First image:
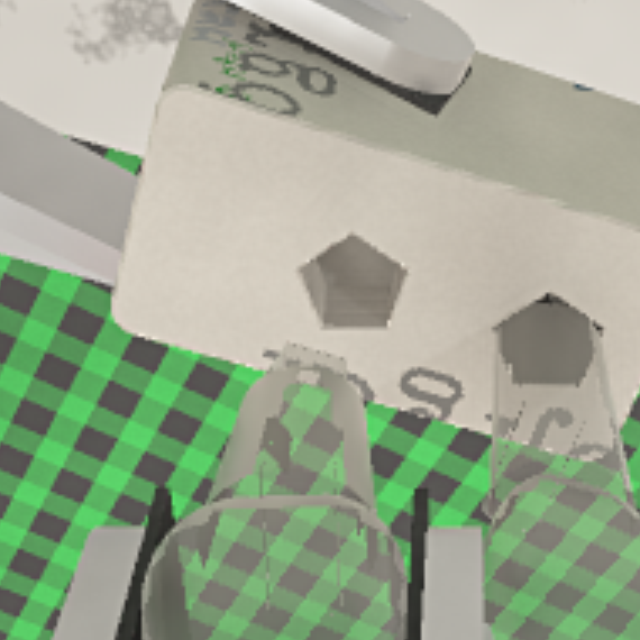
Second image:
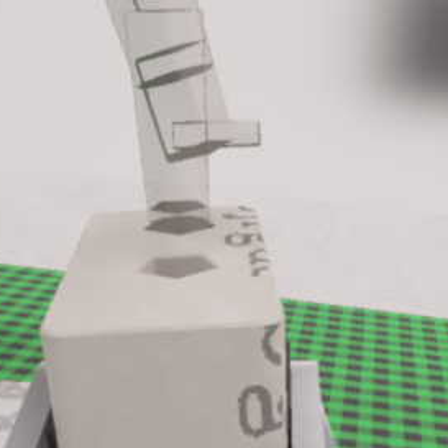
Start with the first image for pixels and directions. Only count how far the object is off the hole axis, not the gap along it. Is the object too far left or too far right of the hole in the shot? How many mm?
Left, 3.6 mm
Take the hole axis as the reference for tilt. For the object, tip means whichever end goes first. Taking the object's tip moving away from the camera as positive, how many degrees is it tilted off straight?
14°
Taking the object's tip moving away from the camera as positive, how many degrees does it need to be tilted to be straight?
-14°
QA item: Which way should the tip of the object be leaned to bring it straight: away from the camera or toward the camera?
The tip should be leaned 14° toward the camera.
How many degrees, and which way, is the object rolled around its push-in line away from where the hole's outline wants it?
19° counterclockwise.
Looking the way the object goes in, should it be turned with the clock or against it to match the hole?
With it
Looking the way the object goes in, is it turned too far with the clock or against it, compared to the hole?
Against it
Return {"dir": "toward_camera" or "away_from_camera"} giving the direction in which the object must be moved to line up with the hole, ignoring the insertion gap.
{"dir": "toward_camera"}
